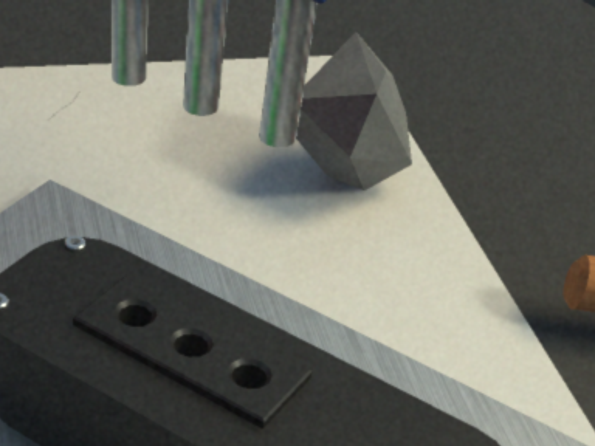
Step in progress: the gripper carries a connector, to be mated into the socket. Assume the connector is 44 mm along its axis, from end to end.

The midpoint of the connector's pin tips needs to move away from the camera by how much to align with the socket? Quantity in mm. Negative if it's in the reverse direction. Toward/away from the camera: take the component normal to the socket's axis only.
4.2
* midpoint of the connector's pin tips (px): (200, 106)
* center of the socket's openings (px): (191, 342)
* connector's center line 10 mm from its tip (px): (206, 29)
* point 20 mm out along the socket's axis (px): (202, 243)
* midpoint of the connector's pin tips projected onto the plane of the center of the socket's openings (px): (175, 357)
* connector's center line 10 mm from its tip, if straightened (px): (208, 29)
